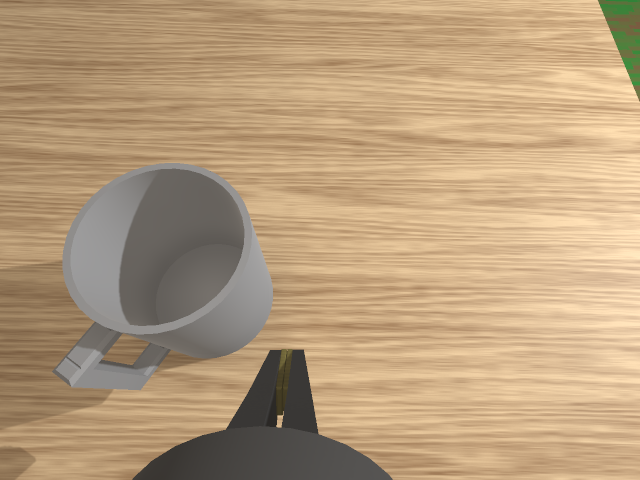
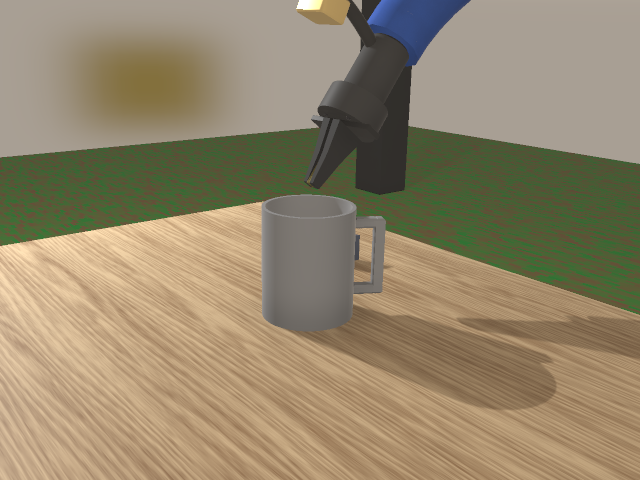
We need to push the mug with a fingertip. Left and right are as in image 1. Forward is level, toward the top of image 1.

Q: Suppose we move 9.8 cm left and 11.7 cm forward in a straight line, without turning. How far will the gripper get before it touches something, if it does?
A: About 3.6 cm
